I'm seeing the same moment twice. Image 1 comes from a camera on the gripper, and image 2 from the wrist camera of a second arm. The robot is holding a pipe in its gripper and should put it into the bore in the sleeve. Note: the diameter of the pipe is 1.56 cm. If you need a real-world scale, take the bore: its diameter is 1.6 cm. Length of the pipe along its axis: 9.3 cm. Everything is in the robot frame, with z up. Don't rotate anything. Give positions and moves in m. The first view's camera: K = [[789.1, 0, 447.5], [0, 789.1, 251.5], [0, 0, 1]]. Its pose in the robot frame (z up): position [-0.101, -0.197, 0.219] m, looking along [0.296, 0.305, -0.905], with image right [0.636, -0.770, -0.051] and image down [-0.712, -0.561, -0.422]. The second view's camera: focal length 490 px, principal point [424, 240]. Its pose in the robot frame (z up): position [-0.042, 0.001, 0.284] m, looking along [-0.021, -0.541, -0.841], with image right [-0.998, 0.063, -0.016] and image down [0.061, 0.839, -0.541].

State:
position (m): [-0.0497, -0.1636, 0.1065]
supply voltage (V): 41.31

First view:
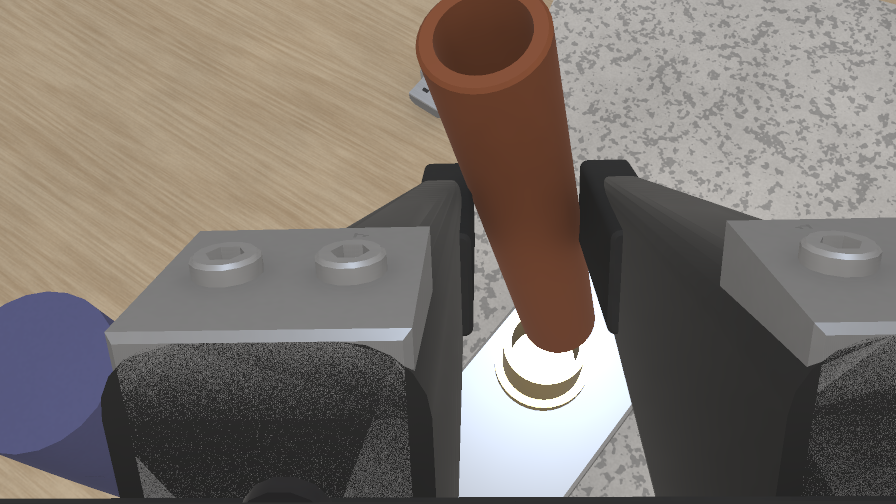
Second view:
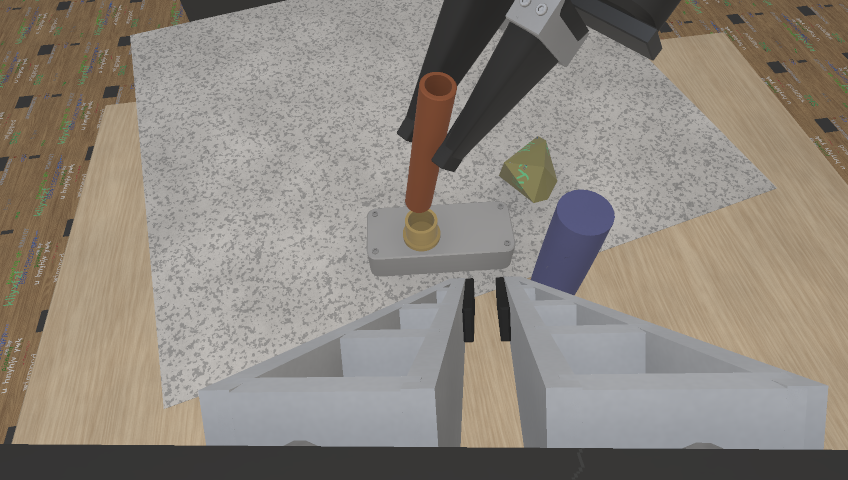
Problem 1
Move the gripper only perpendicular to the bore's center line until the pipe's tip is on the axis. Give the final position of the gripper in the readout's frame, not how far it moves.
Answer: [-0.0508, -0.1623, 0.1065]
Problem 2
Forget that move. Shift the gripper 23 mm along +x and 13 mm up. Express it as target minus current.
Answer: [0.0230, 0.0000, 0.0130]
